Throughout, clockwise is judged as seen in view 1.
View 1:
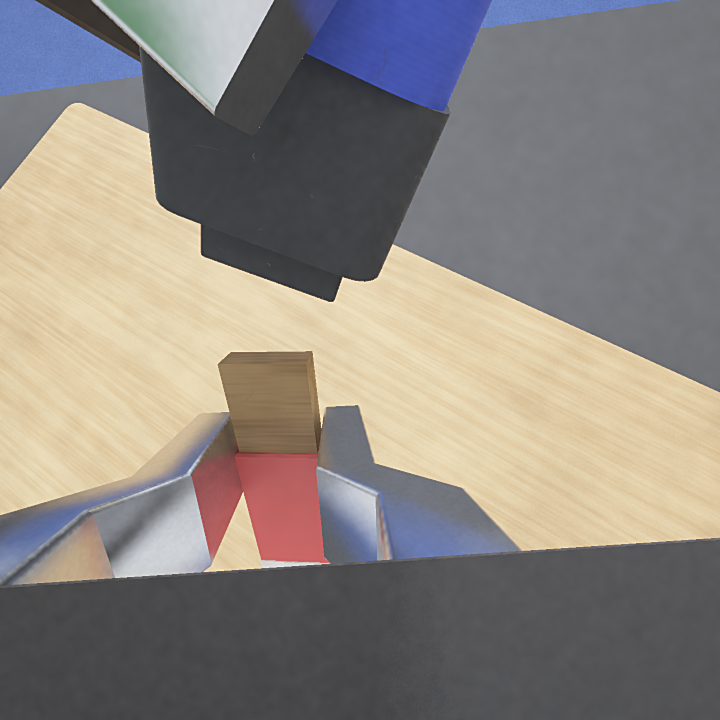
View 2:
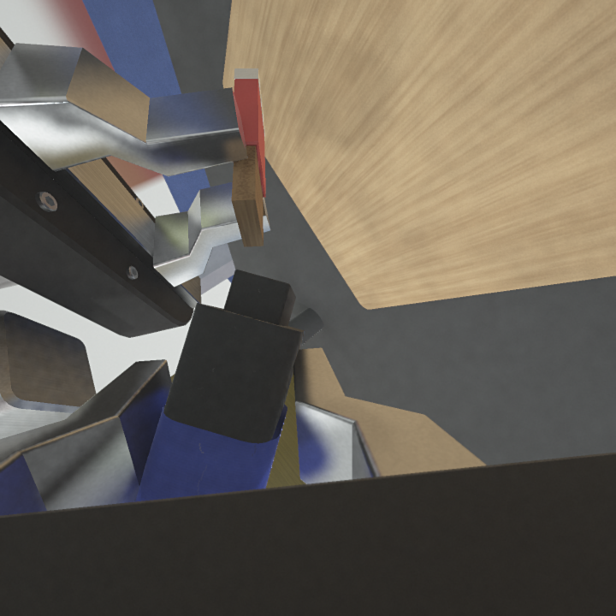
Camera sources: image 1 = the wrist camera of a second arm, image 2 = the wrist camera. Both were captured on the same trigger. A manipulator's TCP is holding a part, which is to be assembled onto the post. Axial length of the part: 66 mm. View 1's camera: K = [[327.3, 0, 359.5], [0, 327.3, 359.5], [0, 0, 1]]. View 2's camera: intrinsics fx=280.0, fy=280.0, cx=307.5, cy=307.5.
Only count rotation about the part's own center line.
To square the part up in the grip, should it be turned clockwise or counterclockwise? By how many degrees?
clockwise, 4.3°
